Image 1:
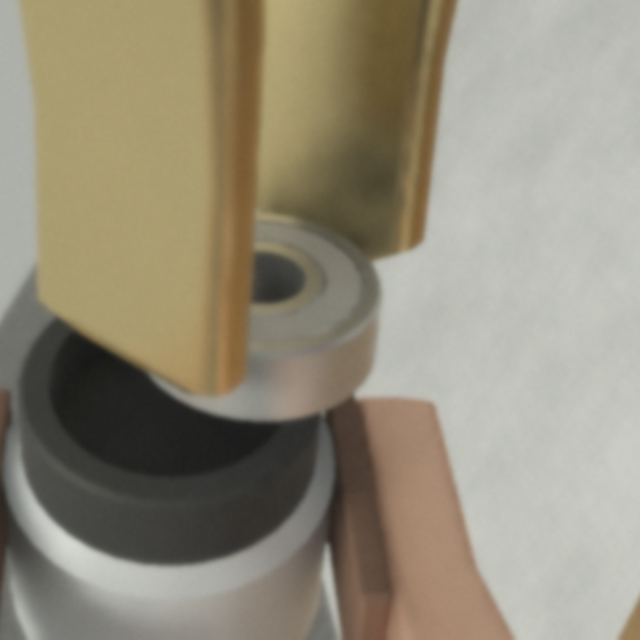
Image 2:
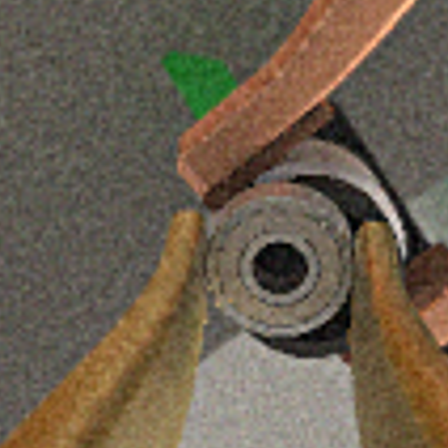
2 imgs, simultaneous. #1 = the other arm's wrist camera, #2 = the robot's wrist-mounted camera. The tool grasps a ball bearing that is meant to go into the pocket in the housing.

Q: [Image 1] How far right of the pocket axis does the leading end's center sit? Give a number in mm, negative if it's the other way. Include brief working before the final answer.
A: Leading end at (256, 338), pocket at (171, 378)
Gap along the axis ≈ 3.3 mm
Pushed straight in, it lands at (254, 368)
Its miss has a component of 82.5 px right
Scale that way ≈ 12.66 px/mm
Offset = 82.5 / 12.66 = 6.5 mm
Answer: 6.5
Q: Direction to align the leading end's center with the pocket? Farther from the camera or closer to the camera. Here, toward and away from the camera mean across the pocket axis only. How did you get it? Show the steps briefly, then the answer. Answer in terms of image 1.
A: Image 1: leading end at (256, 338), pocket at (171, 378)
Image 2: leading end at (280, 251), pocket at (315, 275)
Let g be the gap along the axis, d the offset away from image 1's camera, and s the offset to the right in image 1
s ≈ 6.5 mm
In image 1 it looks 3.1 mm out along the axis: 0.69 g + 0.72 d - 0.03 s = 3.1
In image 2 it looks -3.3 mm across the axis (right is positive): -0.96 d - 0.3 s = -3.3
Solving: g = 3.3 mm, d = 1.4 mm
Answer: closer
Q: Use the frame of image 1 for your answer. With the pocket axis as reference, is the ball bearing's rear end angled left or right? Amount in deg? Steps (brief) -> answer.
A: Leading end at (256, 338)
10 mm back along its center line: (262, 229)
If it were straight, that would be at (262, 239)
The difference has a component of 0.0 px right
At about 13.41 px/mm, that's 0.0 / 13.41 = 0.0 mm
Its rear end leans asin(0.0 / 10) = 0° that way
Answer: 0 degrees
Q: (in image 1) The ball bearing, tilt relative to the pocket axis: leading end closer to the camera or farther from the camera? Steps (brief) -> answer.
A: If it were straight, the ball bearing would be seen about 46° from end-on
It's seen about 53° from end-on
Its rear end leans 53 - 46 = 7° farther from the camera, so its leading end points closer to the camera
Answer: closer
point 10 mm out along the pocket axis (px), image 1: (173, 282)
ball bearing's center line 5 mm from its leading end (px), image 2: (279, 266)
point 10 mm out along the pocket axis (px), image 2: (324, 300)
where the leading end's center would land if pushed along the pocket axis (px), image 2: (278, 243)
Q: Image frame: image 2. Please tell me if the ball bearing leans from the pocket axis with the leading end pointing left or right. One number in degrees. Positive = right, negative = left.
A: 7
